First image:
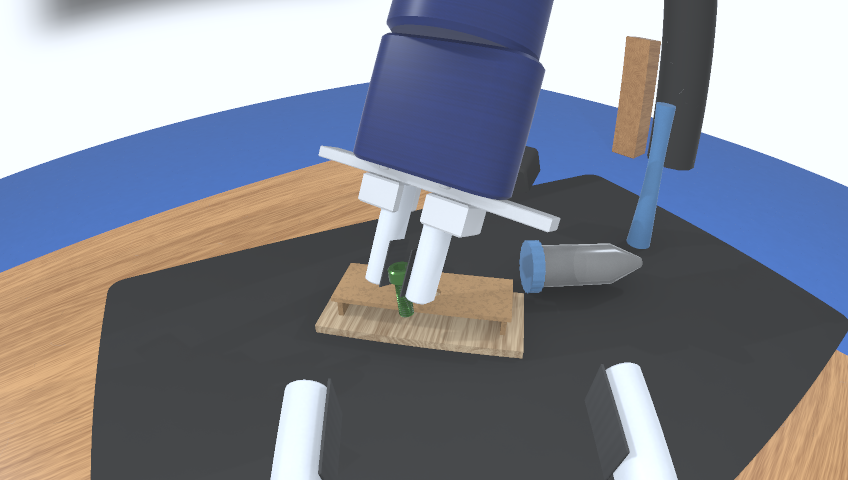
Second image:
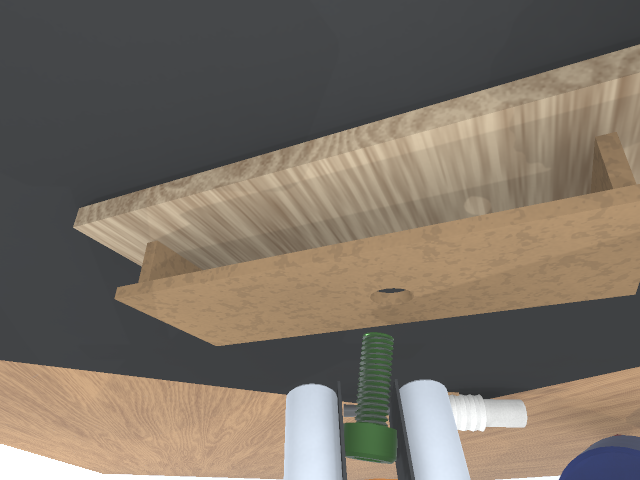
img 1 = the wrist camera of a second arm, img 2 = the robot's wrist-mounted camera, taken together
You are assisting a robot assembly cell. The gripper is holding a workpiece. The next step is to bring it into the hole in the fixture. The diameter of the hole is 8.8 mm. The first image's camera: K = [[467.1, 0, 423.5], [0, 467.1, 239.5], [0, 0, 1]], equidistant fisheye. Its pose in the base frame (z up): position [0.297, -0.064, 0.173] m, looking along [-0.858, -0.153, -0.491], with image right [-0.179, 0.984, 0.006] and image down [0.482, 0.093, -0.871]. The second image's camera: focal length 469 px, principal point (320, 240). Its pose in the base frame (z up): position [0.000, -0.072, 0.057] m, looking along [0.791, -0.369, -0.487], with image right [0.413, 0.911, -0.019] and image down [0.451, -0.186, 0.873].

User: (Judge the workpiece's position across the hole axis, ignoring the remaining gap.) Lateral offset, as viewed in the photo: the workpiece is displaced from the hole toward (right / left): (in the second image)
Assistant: Left
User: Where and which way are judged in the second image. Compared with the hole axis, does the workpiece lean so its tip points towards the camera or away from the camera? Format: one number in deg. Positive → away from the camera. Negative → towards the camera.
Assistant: 0
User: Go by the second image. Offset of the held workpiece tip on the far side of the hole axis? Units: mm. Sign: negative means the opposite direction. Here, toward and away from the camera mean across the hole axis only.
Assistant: 24.4
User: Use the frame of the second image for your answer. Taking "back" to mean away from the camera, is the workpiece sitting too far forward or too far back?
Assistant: too far back
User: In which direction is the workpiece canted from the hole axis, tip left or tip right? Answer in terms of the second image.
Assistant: right
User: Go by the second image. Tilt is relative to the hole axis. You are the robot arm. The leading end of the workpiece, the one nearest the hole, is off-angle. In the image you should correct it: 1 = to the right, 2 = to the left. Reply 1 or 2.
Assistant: 2
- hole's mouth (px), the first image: (433, 291)
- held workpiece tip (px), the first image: (406, 313)
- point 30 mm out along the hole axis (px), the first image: (434, 245)
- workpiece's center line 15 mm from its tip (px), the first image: (403, 289)
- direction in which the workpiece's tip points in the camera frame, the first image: [0.10, 0.89, 0.44]
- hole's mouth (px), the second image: (391, 296)
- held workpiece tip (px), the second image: (378, 336)
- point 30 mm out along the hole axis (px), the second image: (401, 459)
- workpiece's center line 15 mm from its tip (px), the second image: (373, 399)
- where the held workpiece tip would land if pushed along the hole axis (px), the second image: (378, 334)
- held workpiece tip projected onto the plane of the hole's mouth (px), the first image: (406, 314)
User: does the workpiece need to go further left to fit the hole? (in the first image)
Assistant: no
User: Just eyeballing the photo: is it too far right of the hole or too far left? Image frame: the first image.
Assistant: It's too far left.
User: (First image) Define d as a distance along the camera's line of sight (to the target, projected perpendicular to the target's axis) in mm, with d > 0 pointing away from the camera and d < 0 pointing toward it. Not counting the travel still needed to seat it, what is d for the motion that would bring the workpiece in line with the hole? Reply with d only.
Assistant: 20.1
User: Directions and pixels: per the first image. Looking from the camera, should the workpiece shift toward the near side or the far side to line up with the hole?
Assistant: Far side
